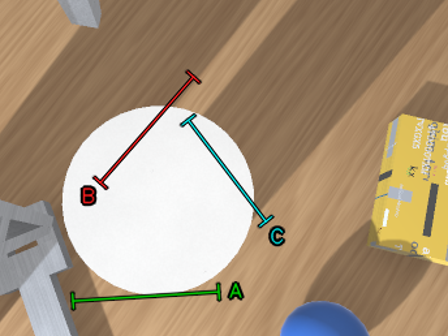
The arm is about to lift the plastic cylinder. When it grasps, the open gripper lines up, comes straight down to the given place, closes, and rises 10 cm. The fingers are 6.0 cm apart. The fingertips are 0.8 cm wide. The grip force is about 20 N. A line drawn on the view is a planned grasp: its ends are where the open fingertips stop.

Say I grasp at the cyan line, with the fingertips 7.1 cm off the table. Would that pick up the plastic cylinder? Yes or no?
No
